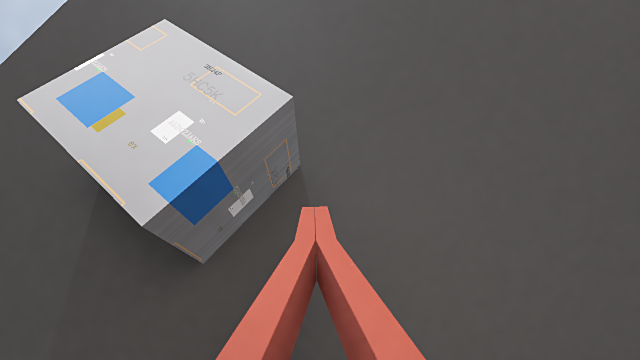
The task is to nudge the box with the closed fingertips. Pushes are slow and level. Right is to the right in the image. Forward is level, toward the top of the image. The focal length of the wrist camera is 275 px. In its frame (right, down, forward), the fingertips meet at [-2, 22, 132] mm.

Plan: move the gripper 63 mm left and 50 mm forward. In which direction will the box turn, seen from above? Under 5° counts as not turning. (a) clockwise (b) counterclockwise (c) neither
c

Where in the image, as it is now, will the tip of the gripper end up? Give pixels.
[205, 140]
